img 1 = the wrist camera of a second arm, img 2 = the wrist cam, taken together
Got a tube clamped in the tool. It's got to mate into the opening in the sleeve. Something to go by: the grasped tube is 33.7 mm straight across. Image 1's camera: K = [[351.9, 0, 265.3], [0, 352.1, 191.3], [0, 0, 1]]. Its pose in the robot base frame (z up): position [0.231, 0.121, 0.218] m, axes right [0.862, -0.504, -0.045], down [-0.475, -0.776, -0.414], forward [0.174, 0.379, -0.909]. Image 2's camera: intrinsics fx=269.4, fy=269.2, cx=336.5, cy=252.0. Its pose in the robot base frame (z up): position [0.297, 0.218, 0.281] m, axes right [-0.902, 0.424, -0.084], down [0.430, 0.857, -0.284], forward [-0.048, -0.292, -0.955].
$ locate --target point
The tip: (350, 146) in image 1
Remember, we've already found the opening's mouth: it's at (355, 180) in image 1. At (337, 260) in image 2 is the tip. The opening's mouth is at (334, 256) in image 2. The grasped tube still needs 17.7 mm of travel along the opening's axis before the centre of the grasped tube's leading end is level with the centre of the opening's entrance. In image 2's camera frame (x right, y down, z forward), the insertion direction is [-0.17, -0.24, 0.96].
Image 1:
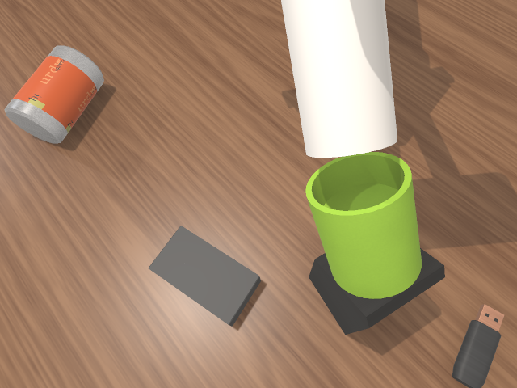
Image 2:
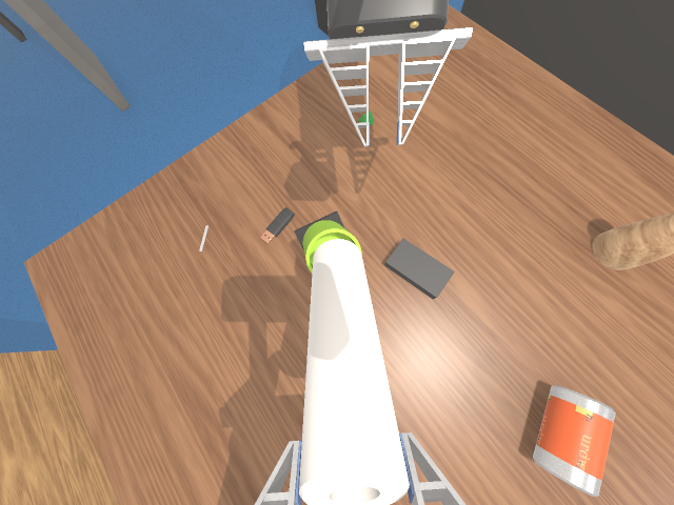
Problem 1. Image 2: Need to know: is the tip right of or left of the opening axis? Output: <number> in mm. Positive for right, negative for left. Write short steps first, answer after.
Tip at (337, 260), opening at (334, 256)
Gap along the axis ≈ 17.7 mm
Pushed straight in, it lands at (333, 253)
Its miss has a component of 0.6 px left
Scale that way ≈ 1.32 px/mm
Offset = 0.6 / 1.32 = 0.5 mm
Final answer: -0.5
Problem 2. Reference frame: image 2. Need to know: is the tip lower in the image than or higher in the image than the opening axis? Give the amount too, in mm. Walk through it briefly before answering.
Tip at (337, 260), opening at (334, 256)
Gap along the axis ≈ 17.7 mm
Pushed straight in, it lands at (333, 253)
Its miss has a component of 3.0 px up in the image
Scale that way ≈ 1.29 px/mm
Offset = 3.0 / 1.29 = 2.3 mm
Final answer: 2.3 mm higher
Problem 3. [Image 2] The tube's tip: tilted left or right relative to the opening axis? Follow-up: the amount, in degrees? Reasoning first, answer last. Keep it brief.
Tip at (337, 260)
50 mm back along its center line: (341, 313)
If it were straight, that would be at (354, 286)
The difference has a component of 11.1 px left
At about 1.89 px/mm, that's 11.1 / 1.89 = 5.9 mm
Its rear end leans asin(5.9 / 50) = 7° that way, so its tip points right
Final answer: 7 degrees right
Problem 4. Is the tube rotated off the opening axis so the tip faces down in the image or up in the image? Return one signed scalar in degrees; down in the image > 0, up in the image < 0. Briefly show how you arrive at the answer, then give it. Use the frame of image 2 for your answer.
Tip at (337, 260)
50 mm back along its center line: (341, 313)
If it were straight, that would be at (354, 286)
The difference has a component of 29.1 px down in the image
At about 1.78 px/mm, that's 29.1 / 1.78 = 16.3 mm
Its rear end leans asin(16.3 / 50) = 19° that way, so its tip points up in the image
Final answer: -19
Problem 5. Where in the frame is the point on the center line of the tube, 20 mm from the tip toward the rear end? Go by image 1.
(343, 92)
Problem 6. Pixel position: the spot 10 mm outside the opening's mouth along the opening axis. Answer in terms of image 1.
(351, 160)
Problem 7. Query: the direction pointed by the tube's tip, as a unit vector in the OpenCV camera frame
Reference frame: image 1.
[0.19, 0.95, 0.26]
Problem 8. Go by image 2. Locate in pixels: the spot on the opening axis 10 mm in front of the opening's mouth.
(336, 260)
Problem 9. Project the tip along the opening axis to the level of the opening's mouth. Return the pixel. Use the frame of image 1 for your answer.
(358, 183)
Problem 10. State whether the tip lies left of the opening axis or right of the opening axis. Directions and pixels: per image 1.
right
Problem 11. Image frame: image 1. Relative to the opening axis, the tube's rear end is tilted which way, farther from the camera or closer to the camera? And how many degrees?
20 degrees farther
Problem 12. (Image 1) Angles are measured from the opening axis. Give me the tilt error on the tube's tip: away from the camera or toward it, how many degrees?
Toward the camera, 20°
